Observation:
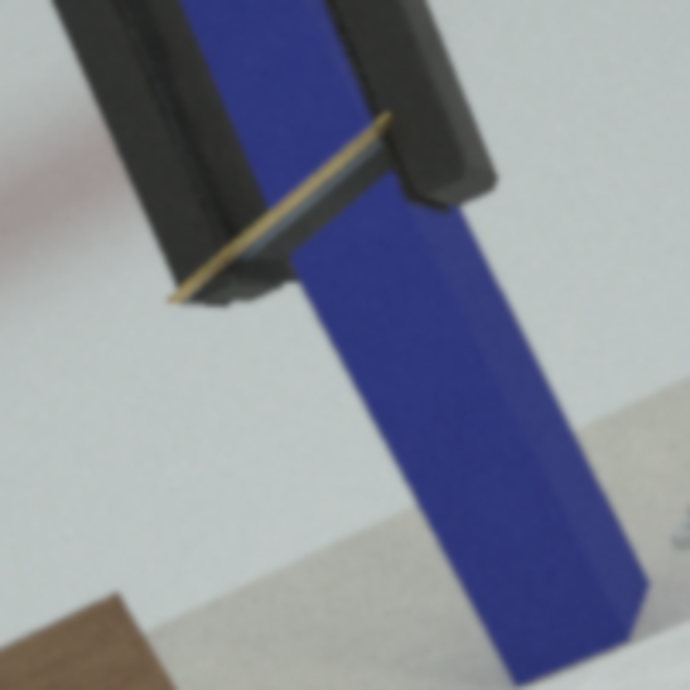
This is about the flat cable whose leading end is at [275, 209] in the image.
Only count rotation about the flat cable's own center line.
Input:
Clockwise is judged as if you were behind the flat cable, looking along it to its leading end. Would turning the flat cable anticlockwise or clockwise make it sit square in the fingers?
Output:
Anticlockwise
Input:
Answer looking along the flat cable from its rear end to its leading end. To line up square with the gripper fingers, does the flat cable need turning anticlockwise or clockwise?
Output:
Anticlockwise
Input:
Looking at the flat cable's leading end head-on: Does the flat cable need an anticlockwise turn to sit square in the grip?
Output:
No
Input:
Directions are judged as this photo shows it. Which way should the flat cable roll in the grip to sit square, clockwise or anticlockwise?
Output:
Clockwise
